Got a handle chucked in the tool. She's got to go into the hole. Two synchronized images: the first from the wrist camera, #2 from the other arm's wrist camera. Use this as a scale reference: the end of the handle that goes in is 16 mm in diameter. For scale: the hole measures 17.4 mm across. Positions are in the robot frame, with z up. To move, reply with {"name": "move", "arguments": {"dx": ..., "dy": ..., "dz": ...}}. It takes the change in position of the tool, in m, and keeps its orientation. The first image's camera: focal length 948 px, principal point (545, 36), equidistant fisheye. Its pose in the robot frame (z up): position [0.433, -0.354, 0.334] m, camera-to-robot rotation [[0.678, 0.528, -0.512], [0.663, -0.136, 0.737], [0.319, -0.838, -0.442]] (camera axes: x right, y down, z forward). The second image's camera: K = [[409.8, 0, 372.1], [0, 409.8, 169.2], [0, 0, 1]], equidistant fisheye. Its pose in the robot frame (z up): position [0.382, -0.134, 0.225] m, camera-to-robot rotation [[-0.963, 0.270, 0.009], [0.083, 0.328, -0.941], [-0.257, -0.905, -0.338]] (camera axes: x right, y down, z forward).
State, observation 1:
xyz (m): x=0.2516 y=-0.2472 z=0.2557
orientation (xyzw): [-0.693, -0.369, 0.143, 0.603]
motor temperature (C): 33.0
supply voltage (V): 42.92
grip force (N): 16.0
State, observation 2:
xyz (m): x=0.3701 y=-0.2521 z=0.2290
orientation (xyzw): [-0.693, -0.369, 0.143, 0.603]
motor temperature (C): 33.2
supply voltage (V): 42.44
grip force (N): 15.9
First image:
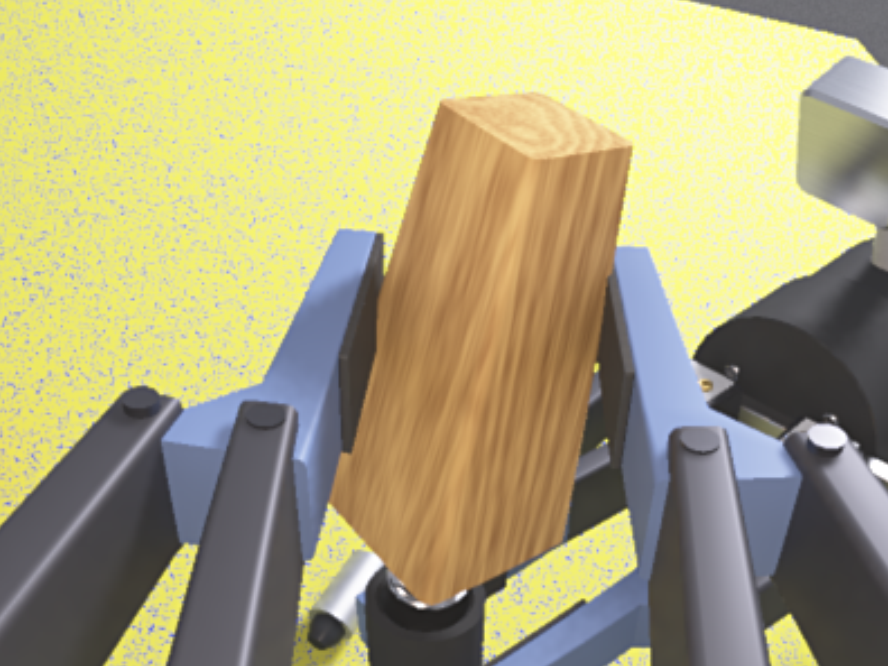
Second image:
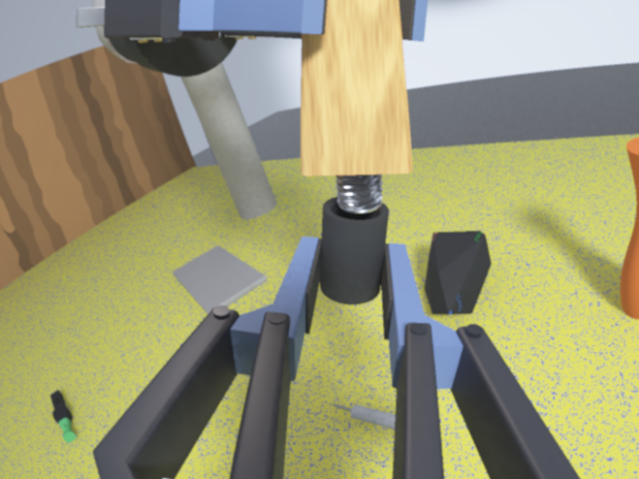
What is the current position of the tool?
x=0.3701 y=-0.2521 z=0.2290

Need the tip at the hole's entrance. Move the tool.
{"name": "move", "arguments": {"dx": 0.0020, "dy": -0.0012, "dz": -0.0020}}

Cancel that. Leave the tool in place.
{"name": "move", "arguments": {"dx": 0.0000, "dy": 0.0000, "dz": 0.0000}}

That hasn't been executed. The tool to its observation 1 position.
{"name": "move", "arguments": {"dx": -0.1185, "dy": 0.0049, "dz": 0.0267}}
